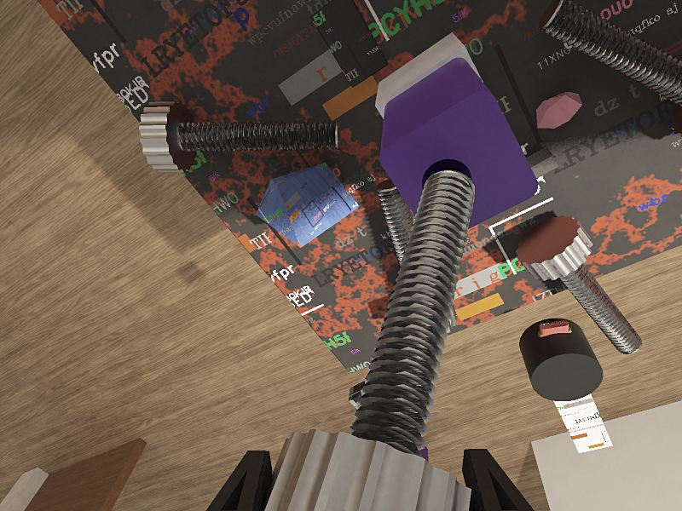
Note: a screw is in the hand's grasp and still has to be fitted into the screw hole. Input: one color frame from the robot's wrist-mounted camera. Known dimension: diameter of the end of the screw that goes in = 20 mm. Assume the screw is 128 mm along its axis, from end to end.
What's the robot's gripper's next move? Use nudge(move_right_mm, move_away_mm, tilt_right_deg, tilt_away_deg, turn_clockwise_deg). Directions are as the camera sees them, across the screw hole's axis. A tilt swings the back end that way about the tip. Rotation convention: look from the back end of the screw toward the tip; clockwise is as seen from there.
nudge(-0.7, 2.3, 17, -13, 0)

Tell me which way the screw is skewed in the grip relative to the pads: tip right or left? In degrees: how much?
right, 17°

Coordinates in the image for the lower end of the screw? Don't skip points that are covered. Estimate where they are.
[450, 188]

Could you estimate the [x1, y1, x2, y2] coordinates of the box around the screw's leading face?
[427, 170, 473, 205]

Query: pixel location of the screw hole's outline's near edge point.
[441, 160]

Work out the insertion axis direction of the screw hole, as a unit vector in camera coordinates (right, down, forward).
[0.11, -0.52, 0.85]

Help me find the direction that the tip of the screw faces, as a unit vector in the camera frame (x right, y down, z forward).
[0.31, -0.73, 0.61]

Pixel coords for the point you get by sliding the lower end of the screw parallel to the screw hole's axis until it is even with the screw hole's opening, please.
[447, 177]

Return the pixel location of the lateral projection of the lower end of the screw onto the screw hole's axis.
[449, 194]

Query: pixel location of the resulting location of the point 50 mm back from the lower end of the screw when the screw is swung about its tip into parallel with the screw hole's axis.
[466, 255]
